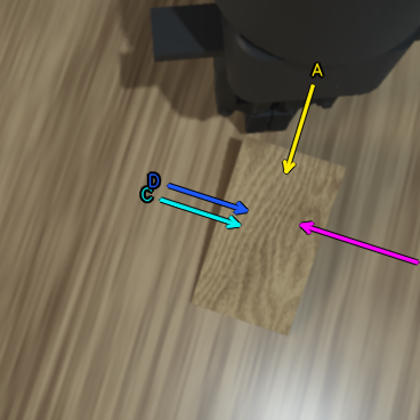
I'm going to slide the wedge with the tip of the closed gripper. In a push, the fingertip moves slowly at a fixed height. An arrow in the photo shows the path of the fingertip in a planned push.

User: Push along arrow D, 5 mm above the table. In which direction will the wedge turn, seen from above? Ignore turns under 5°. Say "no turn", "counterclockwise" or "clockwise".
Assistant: no turn
